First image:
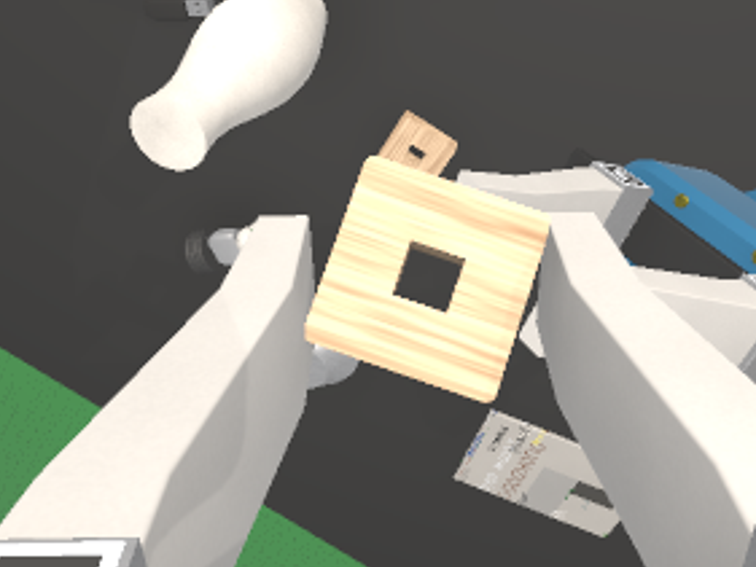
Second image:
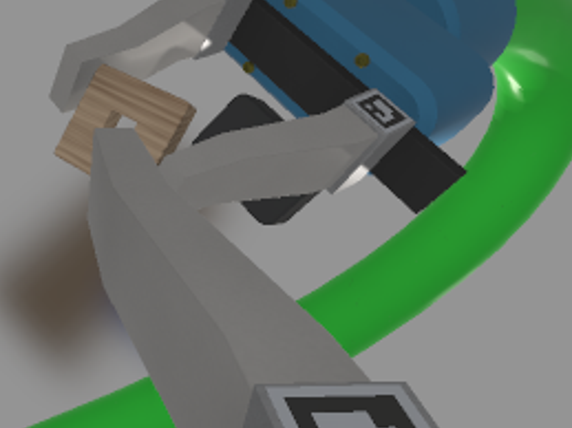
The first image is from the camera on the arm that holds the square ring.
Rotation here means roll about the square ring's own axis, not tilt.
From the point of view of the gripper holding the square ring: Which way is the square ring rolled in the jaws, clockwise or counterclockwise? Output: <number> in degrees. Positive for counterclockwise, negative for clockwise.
-20
